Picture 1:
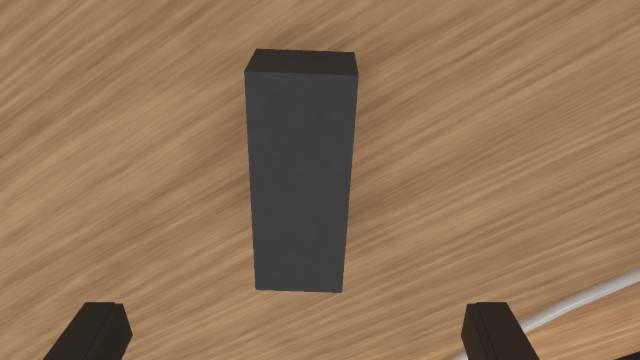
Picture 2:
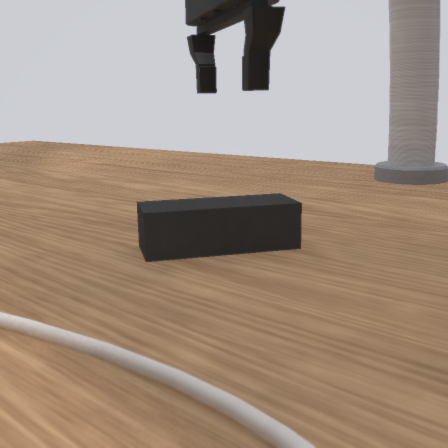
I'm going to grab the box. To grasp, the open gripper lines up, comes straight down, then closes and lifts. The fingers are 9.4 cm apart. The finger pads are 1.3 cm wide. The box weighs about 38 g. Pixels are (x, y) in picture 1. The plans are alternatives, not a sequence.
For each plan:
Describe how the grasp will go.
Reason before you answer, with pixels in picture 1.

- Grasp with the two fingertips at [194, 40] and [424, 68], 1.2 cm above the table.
Way in: clear.
The fingers overlap it by 2.1 cm from their tips.
Width at the pads: 4.2 cm
Once gripped, the pads press on it head-on.
Weight: about 38 g
Center of mass: [301, 178], 5.4 cm horizontally from the middle of where it's gripped
The pads can hold that.
Answer: It's held firmly, and lifts cleanly.

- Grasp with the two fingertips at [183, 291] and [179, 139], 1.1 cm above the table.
Way in: clear.
Between the pads: nothing. They close 2.8 cm to the side of it.
Answer: The fingers miss it, and close on air.
